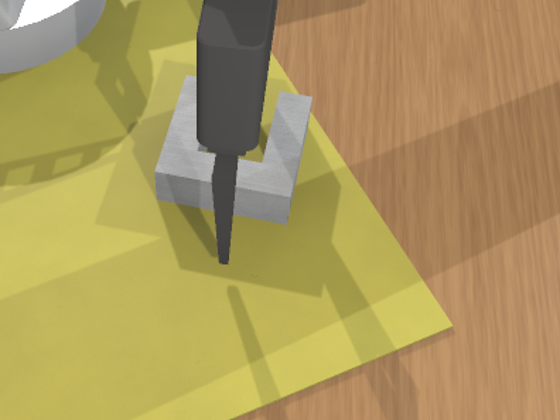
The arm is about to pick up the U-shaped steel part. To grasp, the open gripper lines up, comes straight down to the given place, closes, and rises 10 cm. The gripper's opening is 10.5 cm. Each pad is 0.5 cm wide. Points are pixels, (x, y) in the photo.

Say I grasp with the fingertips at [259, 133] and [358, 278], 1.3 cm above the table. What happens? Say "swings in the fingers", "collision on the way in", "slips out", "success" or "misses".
swings in the fingers
